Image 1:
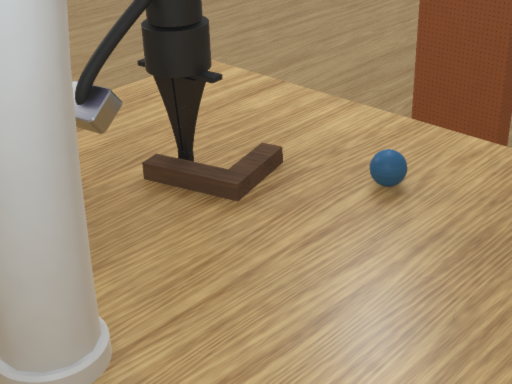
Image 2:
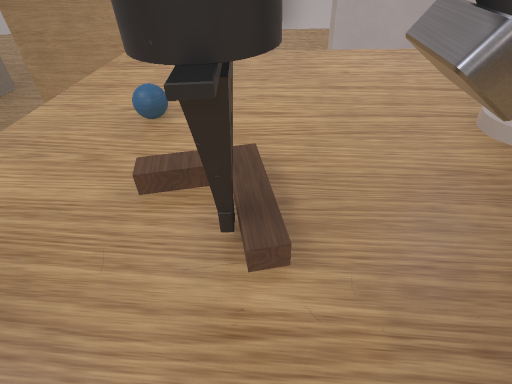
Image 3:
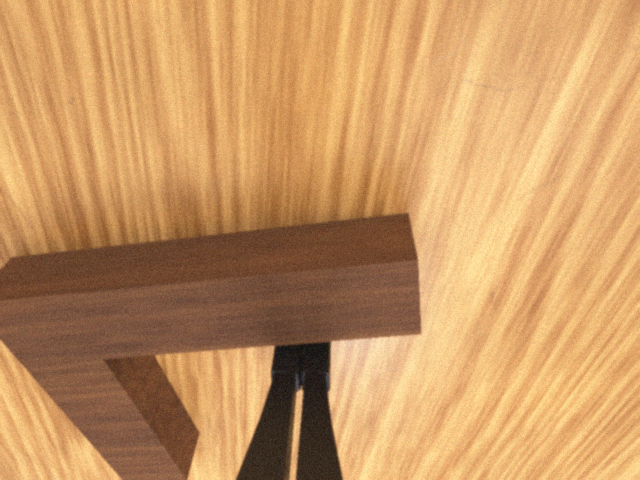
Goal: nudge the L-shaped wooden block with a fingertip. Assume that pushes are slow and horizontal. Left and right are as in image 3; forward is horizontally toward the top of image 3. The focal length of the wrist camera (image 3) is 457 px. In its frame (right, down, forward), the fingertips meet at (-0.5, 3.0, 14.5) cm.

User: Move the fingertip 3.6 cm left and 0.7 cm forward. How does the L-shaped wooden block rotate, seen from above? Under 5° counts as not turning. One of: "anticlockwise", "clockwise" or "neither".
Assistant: anticlockwise

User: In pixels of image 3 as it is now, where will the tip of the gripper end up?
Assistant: (188, 315)

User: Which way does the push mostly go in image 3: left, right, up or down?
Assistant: left

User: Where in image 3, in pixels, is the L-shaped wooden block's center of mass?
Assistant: (169, 343)

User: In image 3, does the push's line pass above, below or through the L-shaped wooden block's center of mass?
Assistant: Above it
